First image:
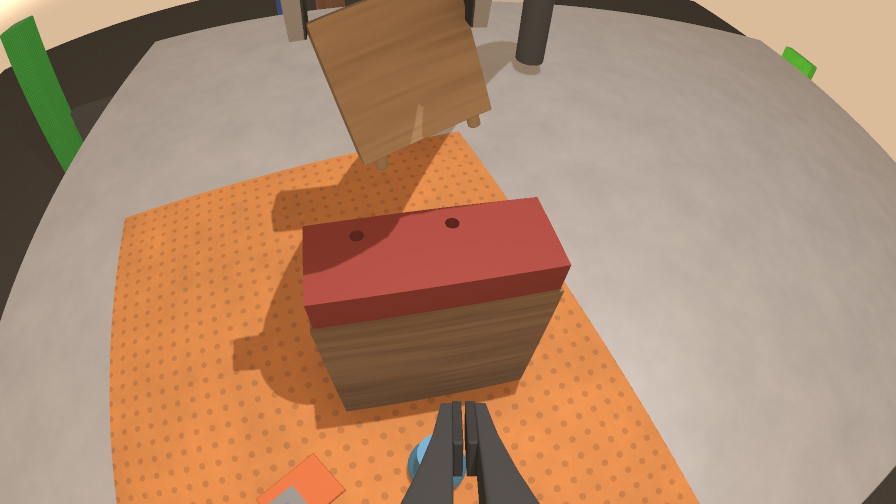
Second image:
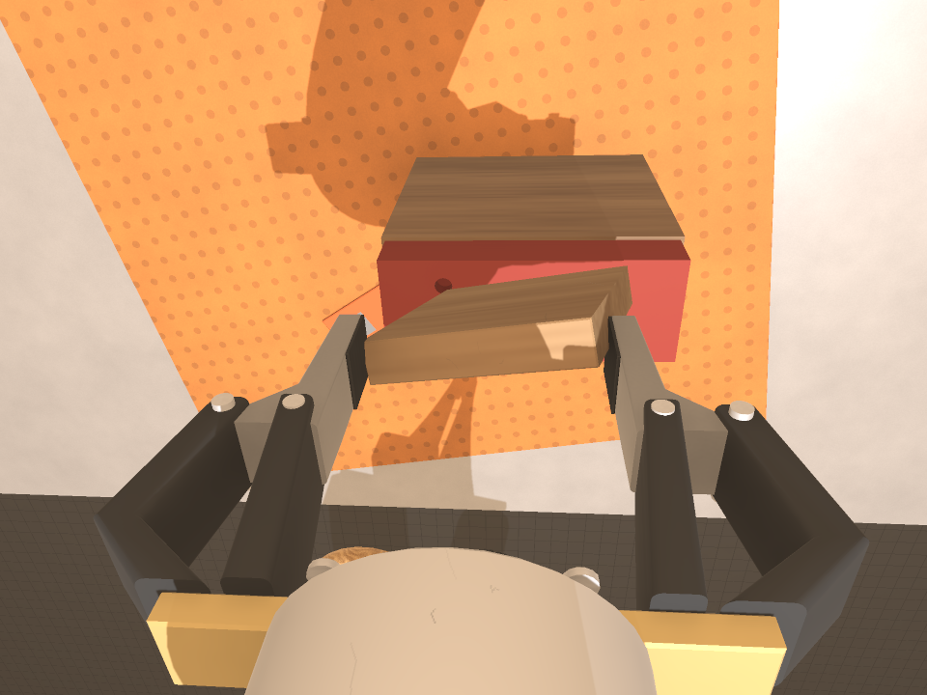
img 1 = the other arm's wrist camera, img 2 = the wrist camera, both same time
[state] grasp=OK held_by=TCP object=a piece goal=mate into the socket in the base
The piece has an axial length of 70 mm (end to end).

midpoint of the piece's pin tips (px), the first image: (430, 145)
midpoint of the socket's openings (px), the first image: (404, 229)
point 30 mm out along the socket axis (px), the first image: (403, 181)
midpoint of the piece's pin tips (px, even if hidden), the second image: (540, 291)
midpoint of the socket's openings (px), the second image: (501, 286)
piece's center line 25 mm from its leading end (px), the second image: (520, 309)
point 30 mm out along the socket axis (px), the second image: (499, 324)
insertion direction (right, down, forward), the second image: [0.07, -0.53, 0.84]
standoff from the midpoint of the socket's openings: 35 mm
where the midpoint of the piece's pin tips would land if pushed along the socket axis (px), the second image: (538, 248)
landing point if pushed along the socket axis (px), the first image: (428, 202)
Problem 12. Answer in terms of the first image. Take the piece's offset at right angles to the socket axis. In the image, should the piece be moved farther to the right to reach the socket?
No
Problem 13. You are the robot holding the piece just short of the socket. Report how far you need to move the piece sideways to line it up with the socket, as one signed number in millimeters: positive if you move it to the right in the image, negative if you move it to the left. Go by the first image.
-11 mm
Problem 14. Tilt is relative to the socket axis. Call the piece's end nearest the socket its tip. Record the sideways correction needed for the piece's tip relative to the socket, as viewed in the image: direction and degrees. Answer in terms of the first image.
Left, 18°
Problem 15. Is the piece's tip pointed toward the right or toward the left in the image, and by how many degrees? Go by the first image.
Toward the right, 18°
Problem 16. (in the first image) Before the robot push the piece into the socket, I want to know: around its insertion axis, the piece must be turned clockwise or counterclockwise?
Clockwise
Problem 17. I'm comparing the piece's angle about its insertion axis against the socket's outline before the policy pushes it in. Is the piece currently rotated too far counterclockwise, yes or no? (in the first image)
Yes.
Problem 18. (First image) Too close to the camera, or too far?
Too far.
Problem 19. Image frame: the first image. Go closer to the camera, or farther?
Closer.
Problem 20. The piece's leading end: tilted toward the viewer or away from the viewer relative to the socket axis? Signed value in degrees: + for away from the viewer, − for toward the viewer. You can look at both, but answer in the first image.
-11
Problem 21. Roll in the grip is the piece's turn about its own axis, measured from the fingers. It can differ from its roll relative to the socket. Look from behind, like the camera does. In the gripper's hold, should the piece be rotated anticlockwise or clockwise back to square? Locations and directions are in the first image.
It should be rotated clockwise by 11 degrees.
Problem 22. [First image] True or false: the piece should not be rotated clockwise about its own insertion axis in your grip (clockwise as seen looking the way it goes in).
False
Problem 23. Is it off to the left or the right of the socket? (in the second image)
right
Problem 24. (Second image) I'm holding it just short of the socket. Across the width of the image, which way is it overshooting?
To the right.
